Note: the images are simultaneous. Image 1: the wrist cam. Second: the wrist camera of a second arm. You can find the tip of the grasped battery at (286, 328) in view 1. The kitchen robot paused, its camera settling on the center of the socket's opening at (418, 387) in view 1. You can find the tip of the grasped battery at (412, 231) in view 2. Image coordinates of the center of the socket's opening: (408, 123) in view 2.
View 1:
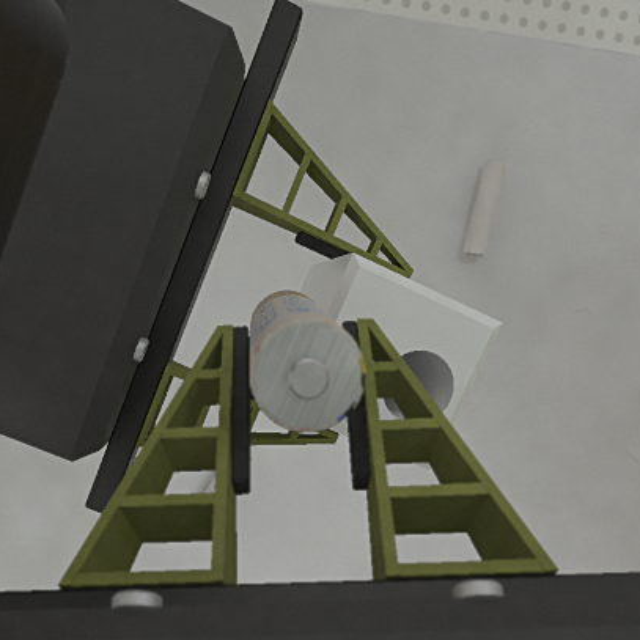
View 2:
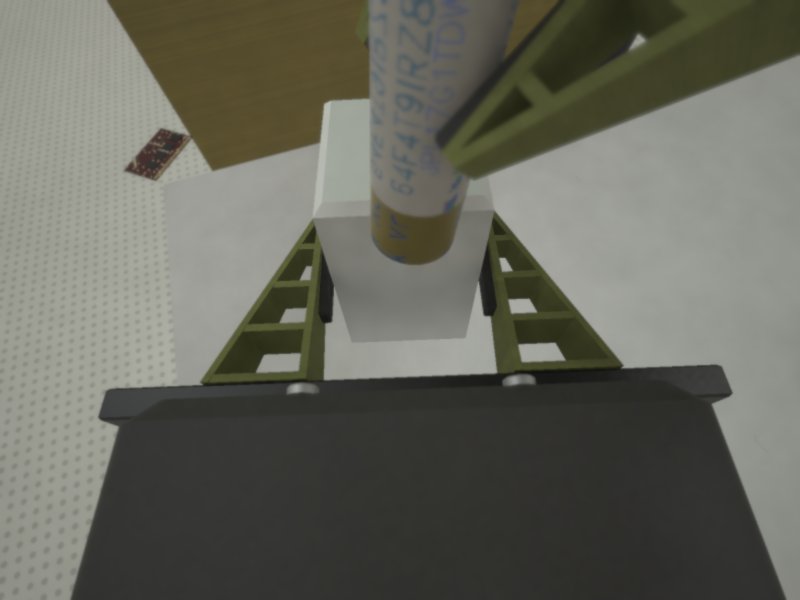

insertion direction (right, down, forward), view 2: [0.04, 0.51, 0.86]
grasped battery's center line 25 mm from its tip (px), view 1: (294, 347)
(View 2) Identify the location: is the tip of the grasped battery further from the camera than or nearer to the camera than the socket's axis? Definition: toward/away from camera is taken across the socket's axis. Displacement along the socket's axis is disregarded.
nearer
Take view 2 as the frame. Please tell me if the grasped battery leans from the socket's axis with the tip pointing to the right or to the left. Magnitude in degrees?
5 degrees left
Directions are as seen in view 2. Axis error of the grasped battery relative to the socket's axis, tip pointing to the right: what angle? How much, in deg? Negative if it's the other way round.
-5
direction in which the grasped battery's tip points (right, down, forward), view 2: [-0.06, 0.49, 0.87]
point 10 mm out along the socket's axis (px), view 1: (434, 394)
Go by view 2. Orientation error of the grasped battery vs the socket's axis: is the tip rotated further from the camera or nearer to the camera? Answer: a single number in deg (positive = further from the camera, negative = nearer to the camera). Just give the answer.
+1
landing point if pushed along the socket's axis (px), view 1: (286, 327)
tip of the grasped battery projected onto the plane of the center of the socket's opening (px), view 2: (412, 234)
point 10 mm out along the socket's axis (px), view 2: (407, 77)
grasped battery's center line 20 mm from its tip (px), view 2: (425, 134)
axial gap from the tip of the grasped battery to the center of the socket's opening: 0.8 mm
